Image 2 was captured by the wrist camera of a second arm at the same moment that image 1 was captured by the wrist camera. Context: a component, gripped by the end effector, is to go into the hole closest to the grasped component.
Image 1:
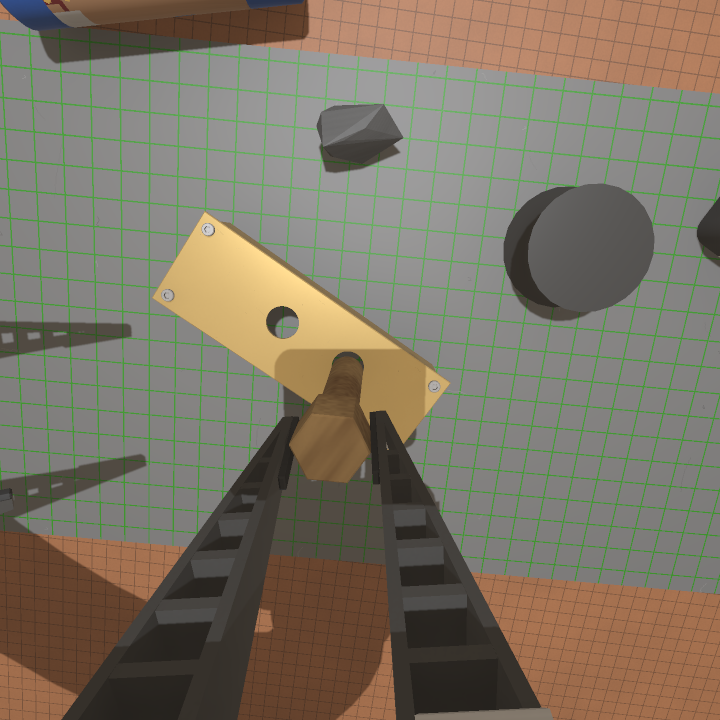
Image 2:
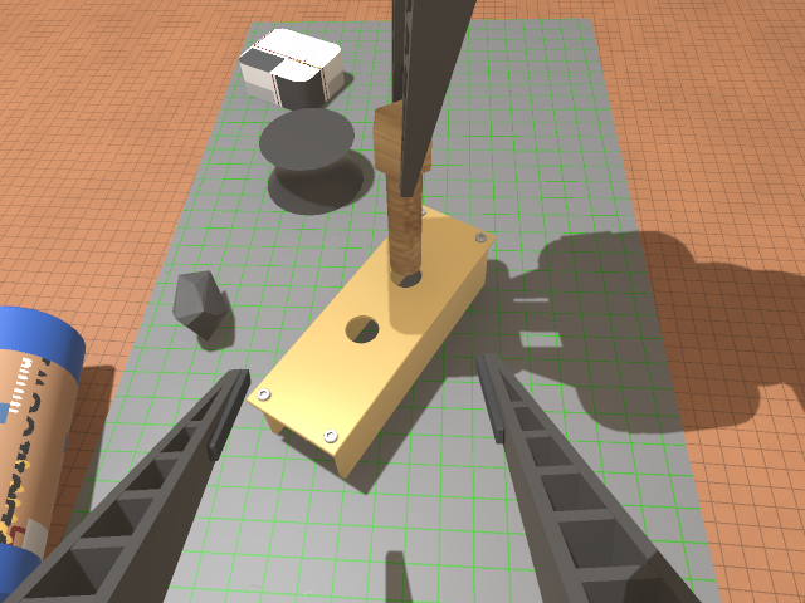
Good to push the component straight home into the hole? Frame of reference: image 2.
Yes. It's lined up and straight, so guide it straight in.
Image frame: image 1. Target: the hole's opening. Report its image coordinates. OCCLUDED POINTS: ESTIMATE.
(347, 367)
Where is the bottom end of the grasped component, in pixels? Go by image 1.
(347, 370)
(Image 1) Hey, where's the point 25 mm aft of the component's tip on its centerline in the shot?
(343, 388)
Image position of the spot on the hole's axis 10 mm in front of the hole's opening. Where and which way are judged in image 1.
(347, 372)
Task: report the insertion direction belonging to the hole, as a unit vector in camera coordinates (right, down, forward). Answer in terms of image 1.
[0.01, -0.23, 0.97]
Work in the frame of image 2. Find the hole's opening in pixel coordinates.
(406, 274)
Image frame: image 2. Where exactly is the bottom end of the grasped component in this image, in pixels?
(405, 265)
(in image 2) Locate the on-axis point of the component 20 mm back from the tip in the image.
(405, 237)
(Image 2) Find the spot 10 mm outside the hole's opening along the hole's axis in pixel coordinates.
(405, 261)
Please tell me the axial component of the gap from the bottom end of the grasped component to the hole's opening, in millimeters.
6.8
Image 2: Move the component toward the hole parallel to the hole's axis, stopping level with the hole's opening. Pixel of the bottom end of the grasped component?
(406, 275)
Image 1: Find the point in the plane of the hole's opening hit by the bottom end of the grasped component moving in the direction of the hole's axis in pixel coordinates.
(347, 367)
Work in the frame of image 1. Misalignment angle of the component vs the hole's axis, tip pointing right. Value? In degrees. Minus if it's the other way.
2
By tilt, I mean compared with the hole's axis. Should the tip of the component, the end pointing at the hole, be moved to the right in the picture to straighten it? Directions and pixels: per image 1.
No
